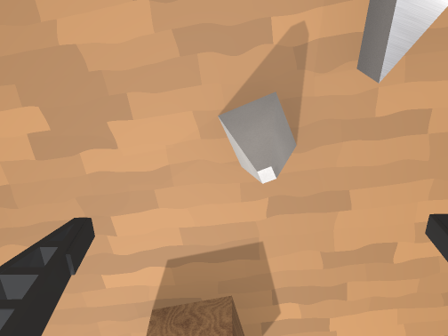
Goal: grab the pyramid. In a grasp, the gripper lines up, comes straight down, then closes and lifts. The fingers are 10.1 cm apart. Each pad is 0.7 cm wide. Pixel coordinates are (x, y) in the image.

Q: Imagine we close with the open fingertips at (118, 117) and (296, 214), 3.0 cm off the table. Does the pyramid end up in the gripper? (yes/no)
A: no
